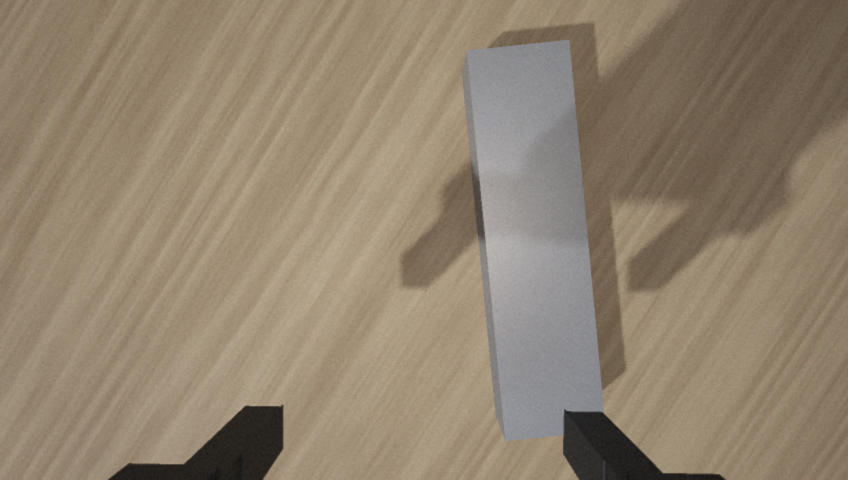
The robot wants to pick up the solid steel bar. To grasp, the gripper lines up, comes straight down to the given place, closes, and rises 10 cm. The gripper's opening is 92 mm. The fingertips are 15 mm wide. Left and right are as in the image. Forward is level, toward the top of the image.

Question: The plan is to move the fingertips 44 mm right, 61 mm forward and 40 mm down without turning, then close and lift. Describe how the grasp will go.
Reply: It's held firmly, and lifts cleanly.

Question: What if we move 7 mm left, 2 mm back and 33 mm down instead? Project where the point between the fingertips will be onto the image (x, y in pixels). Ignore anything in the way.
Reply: [407, 390]

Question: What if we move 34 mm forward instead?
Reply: [423, 325]

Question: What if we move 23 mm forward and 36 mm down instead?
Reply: [423, 328]

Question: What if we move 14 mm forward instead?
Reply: [423, 385]

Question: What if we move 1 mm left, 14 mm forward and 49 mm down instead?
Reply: [421, 340]

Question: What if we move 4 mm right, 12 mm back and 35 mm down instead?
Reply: [432, 410]

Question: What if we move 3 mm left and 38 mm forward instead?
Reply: [414, 313]
